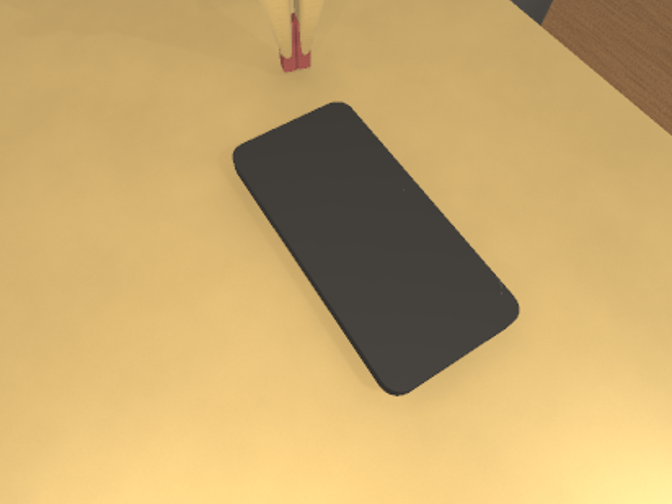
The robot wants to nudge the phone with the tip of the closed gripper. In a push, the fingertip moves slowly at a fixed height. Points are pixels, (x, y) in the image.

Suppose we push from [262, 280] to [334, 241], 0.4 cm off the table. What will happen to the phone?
It slides along with almost no turn.
